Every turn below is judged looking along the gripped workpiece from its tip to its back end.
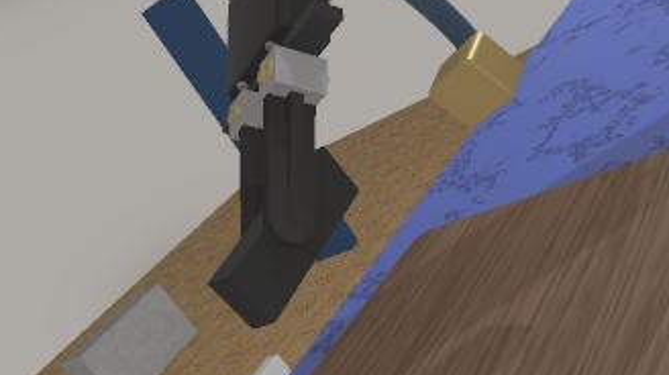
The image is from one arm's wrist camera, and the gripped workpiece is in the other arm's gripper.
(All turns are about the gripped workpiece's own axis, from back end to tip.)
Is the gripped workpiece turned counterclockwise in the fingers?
No

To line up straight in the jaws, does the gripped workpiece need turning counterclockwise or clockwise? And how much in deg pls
15.6° counterclockwise
